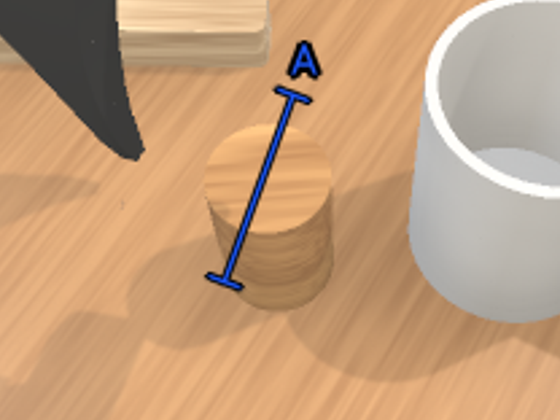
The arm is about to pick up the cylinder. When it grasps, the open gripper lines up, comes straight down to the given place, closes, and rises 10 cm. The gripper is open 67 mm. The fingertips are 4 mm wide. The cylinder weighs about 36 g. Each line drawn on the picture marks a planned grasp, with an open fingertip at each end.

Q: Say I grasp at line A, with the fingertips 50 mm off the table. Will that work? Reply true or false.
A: true
